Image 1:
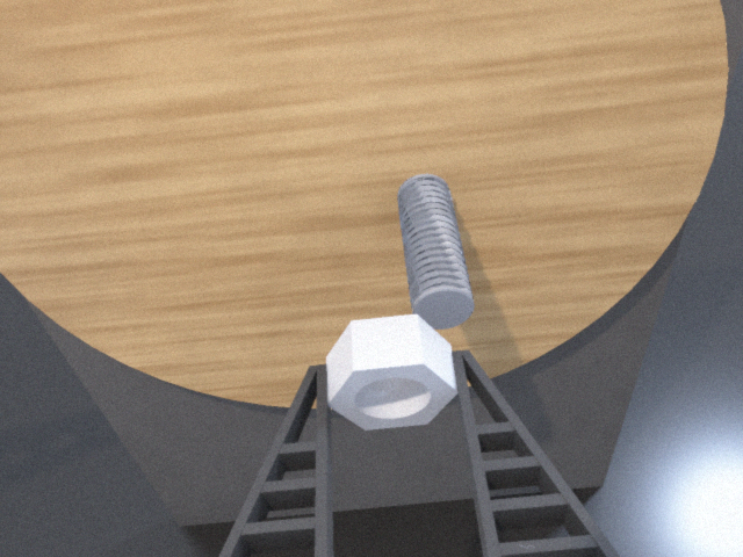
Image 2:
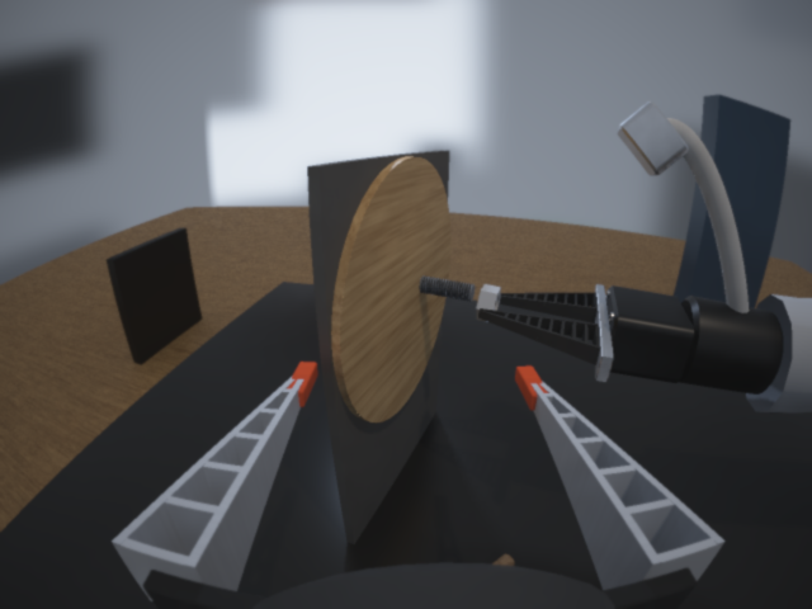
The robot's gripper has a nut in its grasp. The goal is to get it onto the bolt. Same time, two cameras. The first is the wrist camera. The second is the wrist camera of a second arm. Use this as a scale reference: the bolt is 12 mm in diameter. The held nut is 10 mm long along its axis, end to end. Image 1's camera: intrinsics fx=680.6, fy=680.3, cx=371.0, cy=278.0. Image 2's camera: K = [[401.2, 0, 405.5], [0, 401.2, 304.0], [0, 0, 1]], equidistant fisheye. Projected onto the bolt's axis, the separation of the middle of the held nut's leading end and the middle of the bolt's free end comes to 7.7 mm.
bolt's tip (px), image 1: [443, 310]
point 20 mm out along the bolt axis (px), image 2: [503, 298]
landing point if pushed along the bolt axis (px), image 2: [468, 299]
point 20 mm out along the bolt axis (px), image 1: [459, 401]
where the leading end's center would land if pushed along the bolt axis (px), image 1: [385, 317]
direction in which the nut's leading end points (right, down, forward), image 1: [-0.06, -0.75, 0.66]
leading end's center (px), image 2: [480, 301]
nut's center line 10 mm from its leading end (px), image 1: [392, 398]
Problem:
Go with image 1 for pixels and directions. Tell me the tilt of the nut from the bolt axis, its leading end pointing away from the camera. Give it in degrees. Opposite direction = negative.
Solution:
-2.8
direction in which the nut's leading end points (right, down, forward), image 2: [-0.92, -0.22, 0.33]
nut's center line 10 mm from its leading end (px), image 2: [496, 305]
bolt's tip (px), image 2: [472, 292]
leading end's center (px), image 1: [388, 349]
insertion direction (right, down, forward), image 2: [-0.92, -0.17, 0.35]
